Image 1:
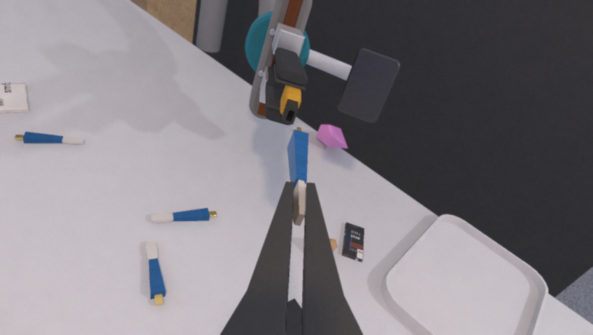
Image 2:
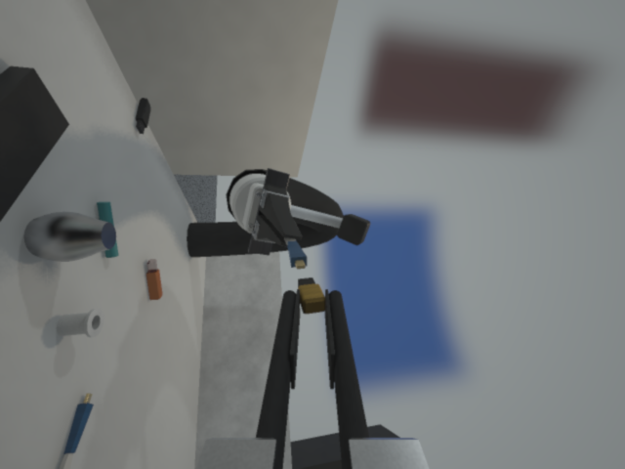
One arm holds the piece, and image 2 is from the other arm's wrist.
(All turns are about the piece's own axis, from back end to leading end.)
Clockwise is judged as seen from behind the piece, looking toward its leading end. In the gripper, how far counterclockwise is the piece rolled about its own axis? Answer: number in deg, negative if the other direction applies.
-17
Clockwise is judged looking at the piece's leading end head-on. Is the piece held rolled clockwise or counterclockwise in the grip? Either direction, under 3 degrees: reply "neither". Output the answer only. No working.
counterclockwise
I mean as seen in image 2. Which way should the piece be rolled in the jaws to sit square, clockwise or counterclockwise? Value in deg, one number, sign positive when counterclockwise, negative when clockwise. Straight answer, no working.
-17
